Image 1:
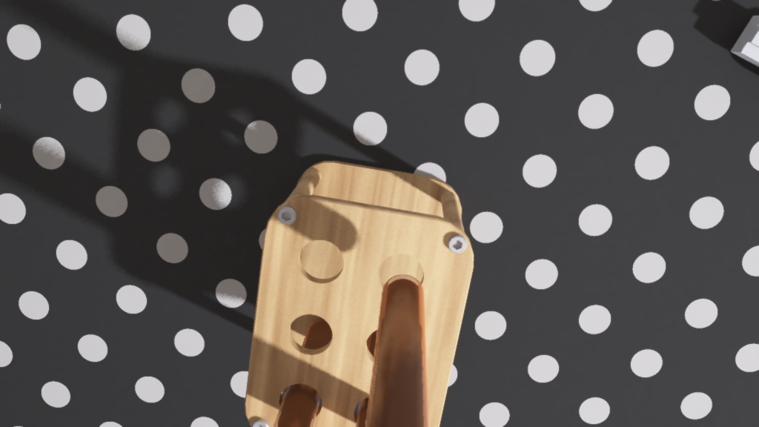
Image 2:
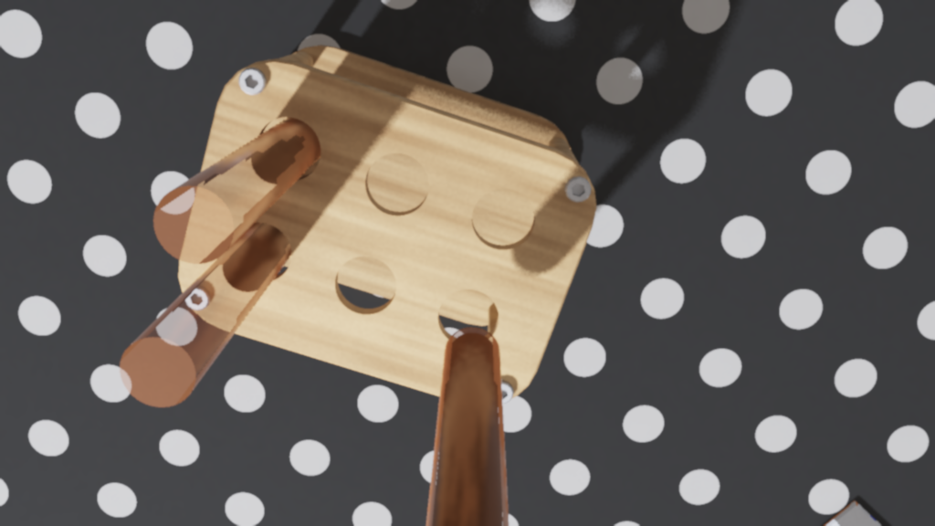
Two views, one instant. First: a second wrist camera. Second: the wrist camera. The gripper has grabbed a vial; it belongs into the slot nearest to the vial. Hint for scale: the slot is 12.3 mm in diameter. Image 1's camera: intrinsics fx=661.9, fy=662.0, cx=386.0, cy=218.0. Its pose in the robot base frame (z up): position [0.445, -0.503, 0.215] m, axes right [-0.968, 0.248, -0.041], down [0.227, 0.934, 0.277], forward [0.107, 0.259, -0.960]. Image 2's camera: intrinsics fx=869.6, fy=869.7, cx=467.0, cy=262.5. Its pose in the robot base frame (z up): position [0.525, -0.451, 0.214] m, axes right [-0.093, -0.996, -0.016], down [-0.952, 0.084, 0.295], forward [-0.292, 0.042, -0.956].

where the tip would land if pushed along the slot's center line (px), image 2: (473, 322)
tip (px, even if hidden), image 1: (403, 292)
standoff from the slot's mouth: 14.5 mm
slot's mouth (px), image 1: (400, 275)
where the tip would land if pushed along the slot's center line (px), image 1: (404, 271)
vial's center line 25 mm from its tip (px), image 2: (470, 413)
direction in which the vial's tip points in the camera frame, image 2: [0.02, -0.29, 0.96]
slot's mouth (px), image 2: (468, 318)
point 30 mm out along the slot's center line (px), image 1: (398, 324)
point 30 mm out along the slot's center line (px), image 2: (465, 381)
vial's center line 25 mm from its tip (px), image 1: (401, 339)
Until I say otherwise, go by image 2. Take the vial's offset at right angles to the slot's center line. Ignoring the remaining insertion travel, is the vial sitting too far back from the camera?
Yes.
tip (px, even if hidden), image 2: (472, 350)
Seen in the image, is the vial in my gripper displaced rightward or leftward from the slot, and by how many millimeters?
Rightward, 1.0 mm
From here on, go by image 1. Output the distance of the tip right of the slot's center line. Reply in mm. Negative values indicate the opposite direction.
0.8
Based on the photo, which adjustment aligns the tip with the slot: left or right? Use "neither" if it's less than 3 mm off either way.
neither
